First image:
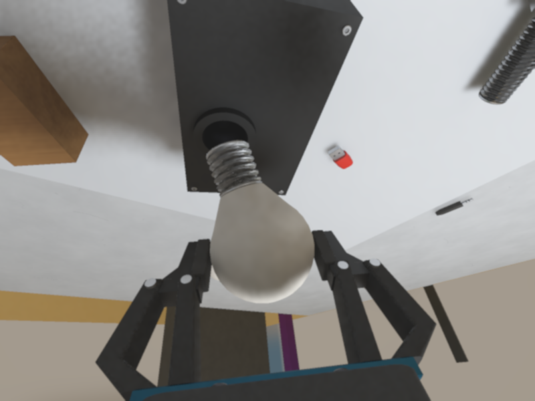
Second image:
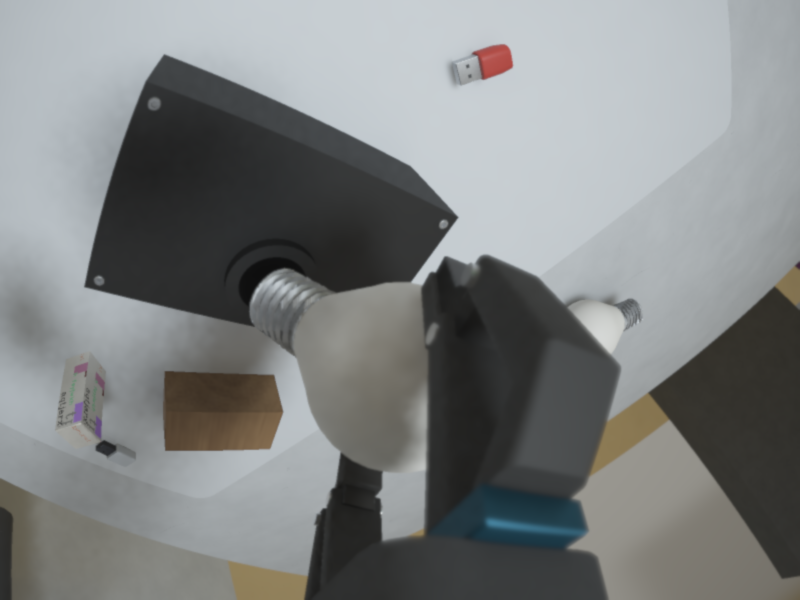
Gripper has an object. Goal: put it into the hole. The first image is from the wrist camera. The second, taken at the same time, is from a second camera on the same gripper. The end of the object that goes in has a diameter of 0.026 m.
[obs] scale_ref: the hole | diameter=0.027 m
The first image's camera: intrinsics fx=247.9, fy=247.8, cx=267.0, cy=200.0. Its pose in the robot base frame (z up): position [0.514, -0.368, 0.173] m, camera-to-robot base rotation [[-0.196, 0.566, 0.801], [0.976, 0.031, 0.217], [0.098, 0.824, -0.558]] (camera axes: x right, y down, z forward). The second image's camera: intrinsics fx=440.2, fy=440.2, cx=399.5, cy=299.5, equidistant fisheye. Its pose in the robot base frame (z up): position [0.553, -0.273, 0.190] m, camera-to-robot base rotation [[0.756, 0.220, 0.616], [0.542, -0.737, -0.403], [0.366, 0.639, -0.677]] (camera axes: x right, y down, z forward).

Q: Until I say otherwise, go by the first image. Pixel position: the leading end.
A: [227, 150]
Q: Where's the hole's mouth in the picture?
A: [225, 139]
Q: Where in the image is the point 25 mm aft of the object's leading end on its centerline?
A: [241, 190]
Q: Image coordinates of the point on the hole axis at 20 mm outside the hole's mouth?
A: [225, 164]
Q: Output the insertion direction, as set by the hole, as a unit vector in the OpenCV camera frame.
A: [-0.10, -0.82, 0.56]
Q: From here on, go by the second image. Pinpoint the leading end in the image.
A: [276, 300]
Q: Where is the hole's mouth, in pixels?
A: [272, 285]
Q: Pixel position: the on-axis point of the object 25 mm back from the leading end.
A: [321, 329]
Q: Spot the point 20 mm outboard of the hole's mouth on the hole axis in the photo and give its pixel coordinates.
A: [281, 321]
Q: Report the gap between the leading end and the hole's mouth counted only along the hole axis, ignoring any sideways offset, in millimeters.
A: 10
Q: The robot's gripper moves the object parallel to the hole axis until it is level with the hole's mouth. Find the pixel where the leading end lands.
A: [272, 283]
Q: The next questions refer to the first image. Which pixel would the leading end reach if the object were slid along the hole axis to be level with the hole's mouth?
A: [226, 138]
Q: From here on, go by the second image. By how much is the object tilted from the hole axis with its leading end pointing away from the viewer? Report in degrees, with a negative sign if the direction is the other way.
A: 5
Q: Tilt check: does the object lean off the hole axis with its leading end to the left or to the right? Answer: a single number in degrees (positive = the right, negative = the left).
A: -29
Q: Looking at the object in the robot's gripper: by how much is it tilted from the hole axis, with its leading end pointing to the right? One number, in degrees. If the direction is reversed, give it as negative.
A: -29
